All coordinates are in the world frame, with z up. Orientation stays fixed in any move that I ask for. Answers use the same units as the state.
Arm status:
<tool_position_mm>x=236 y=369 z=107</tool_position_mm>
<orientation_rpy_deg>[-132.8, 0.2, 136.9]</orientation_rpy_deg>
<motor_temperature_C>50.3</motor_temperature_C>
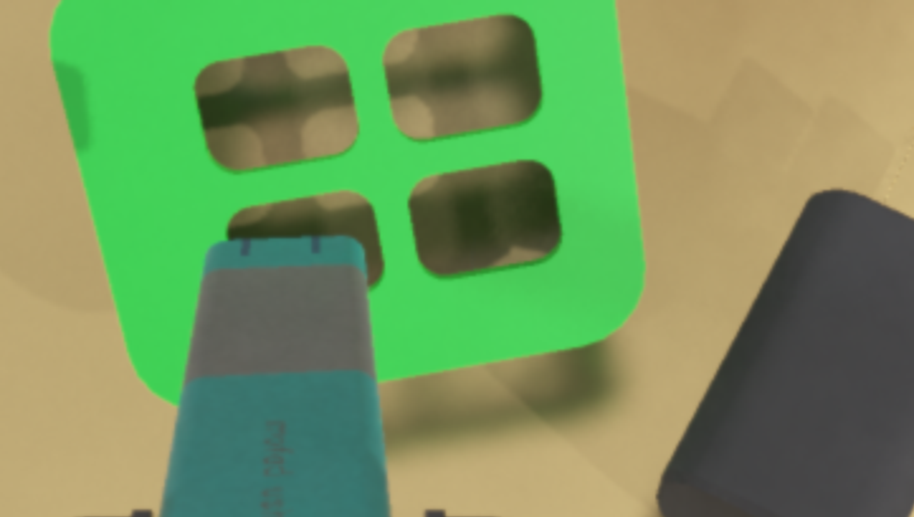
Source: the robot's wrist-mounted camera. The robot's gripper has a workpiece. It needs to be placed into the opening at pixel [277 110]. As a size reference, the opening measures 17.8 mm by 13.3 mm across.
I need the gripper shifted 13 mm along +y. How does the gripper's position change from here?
x=0 y=13 z=0

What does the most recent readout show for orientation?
[-132.8, 0.2, 136.9]
